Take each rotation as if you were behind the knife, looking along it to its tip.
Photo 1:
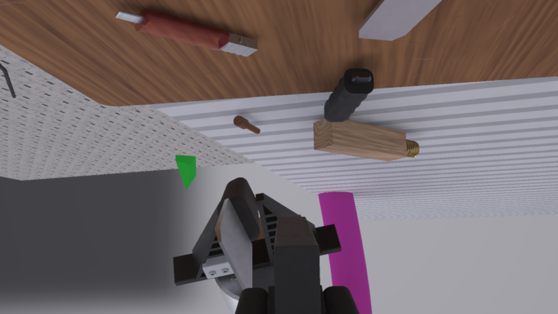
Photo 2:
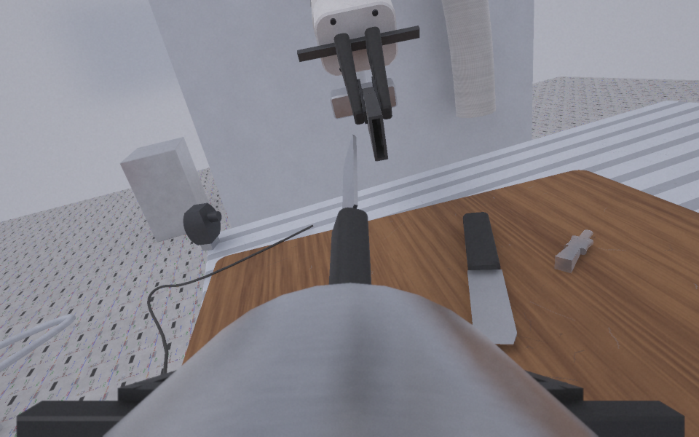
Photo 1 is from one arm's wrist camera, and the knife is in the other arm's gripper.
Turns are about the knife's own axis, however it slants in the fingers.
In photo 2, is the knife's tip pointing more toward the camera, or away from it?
Away
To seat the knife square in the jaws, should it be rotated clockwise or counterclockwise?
Counterclockwise
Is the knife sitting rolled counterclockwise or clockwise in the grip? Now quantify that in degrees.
15 deg clockwise
